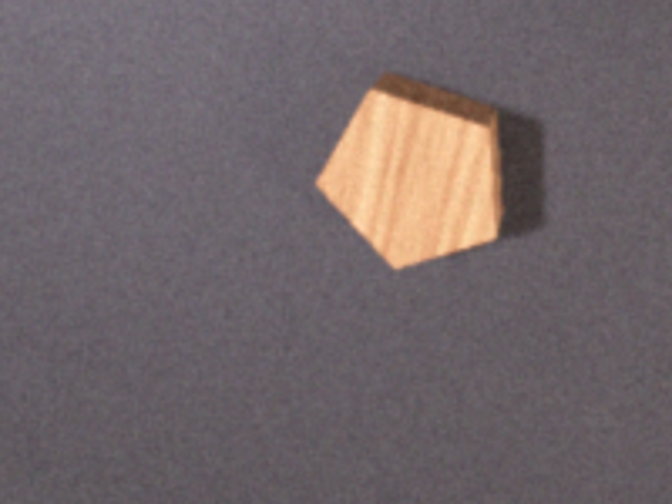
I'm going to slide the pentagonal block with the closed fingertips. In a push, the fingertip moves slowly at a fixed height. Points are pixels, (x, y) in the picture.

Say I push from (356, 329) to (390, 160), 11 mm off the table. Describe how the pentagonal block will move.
It slides, and turns clockwise by about 25° (seen from above).

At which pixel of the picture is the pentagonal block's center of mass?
(419, 172)
